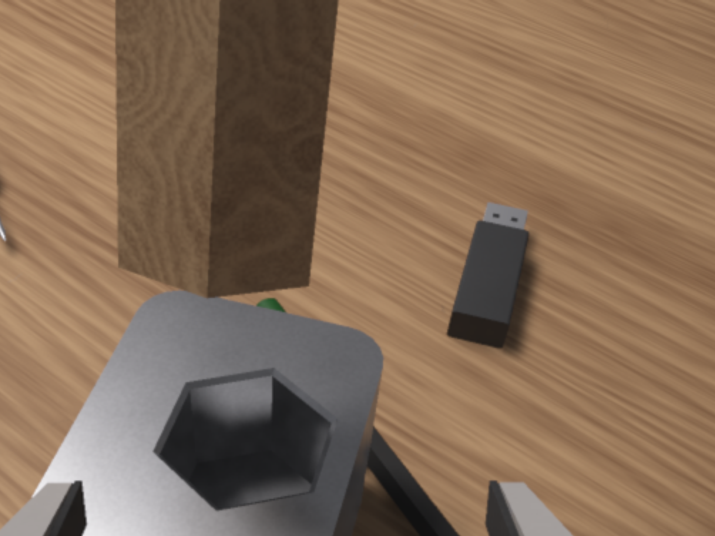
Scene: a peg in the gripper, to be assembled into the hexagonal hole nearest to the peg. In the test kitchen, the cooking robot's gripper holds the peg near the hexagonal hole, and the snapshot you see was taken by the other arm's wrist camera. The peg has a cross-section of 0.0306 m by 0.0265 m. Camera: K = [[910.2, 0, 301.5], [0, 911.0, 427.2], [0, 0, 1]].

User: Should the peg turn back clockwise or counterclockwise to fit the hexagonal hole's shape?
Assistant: clockwise
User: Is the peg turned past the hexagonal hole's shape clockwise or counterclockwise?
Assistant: counterclockwise
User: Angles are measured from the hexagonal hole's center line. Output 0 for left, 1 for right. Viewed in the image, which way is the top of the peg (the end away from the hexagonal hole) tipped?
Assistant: 1
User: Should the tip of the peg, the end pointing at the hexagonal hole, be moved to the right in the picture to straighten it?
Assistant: Yes
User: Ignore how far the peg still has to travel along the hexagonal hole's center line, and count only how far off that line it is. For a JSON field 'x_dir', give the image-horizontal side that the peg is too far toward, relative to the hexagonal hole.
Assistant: left
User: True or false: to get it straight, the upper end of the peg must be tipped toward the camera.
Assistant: True
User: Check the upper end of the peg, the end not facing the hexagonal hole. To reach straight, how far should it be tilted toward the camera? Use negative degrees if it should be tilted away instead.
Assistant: 20°
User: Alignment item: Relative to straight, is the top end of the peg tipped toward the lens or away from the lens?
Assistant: The top end is tipped 20° away from the lens.
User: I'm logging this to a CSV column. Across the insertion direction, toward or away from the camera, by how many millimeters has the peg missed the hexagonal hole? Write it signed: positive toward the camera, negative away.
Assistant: -3
